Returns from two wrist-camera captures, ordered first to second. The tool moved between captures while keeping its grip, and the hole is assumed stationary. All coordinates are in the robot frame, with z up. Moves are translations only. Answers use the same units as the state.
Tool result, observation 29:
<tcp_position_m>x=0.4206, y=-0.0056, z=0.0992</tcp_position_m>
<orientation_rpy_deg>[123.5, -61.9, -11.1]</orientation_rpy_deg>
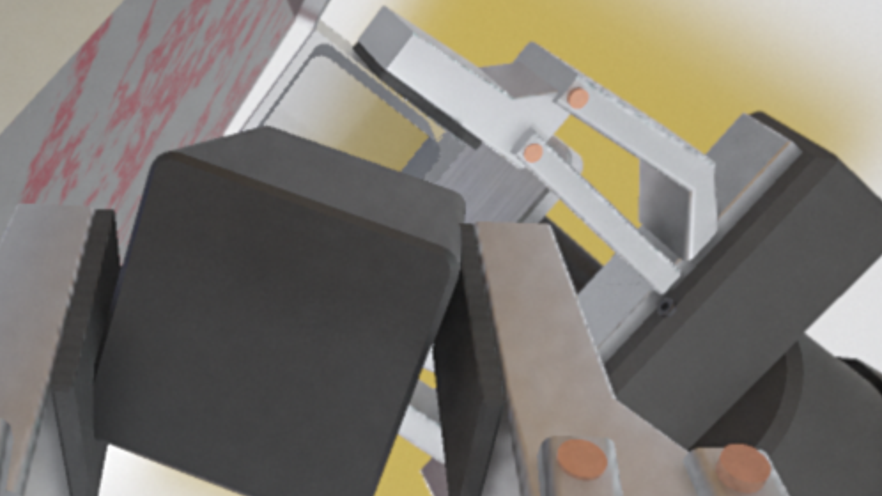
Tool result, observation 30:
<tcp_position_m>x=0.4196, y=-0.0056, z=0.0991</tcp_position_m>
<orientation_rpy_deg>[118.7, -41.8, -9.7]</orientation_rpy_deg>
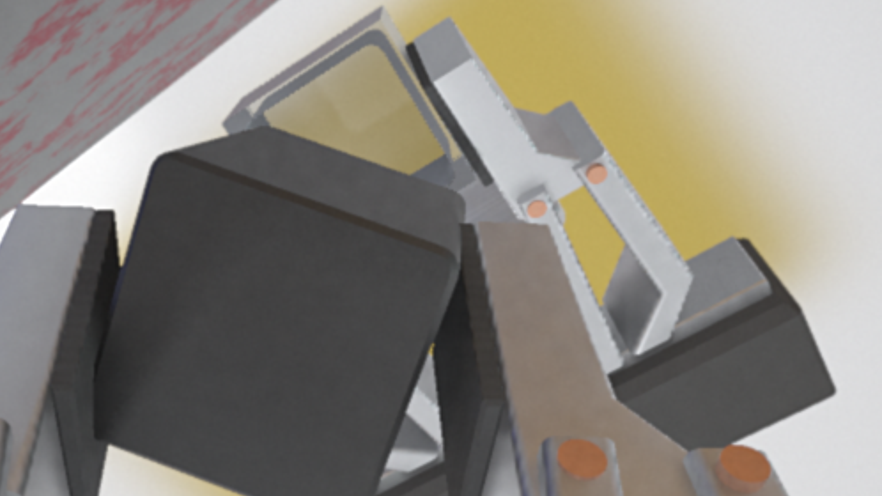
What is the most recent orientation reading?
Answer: [118.7, -41.8, -9.7]
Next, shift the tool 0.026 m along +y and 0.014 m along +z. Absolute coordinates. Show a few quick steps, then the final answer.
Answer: Now at x=0.4196, y=-0.0056, z=0.0991
Move by x=0.0000, y=0.0260, z=0.0140
x: 0.4196 + 0.0000 = 0.4196
y: -0.0056 + 0.0260 = 0.0204
z: 0.0991 + 0.0140 = 0.1131
Final answer: x=0.4196, y=0.0204, z=0.1131
